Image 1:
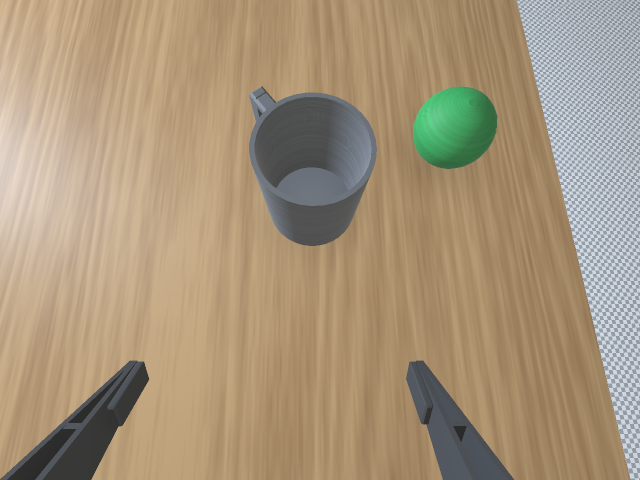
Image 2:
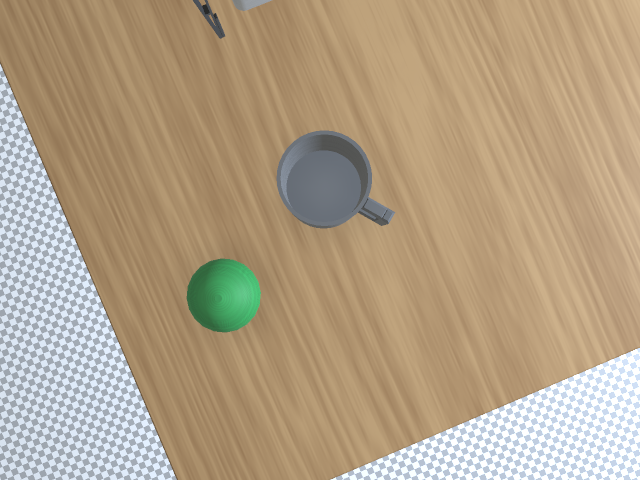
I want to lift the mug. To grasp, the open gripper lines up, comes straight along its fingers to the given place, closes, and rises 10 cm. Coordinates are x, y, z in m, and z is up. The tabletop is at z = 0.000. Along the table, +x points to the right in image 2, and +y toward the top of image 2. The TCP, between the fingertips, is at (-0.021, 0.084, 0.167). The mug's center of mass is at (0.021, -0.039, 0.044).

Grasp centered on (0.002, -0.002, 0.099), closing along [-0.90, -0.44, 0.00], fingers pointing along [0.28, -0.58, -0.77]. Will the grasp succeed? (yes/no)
no
